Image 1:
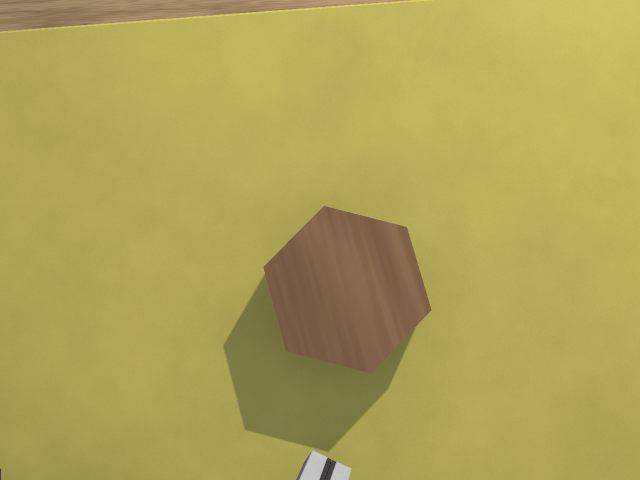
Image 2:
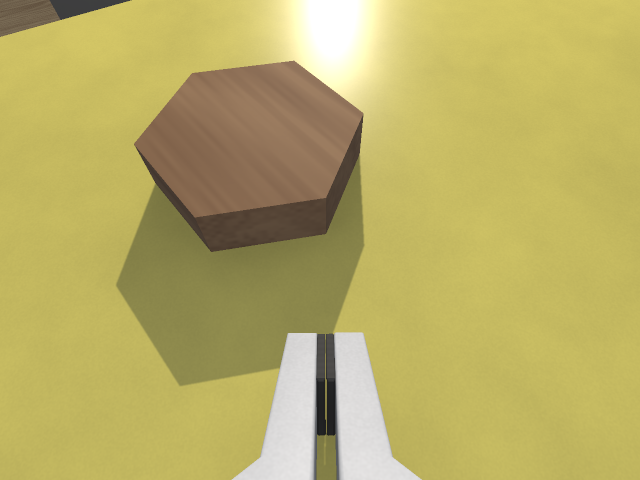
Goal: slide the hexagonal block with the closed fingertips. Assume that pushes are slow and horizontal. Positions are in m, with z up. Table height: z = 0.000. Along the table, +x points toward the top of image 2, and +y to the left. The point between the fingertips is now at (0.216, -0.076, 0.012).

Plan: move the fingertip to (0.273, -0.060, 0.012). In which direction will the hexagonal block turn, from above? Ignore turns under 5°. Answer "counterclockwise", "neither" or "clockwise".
neither

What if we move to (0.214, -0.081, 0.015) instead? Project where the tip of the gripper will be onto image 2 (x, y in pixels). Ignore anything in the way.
(342, 362)

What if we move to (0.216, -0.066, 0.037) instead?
(279, 327)
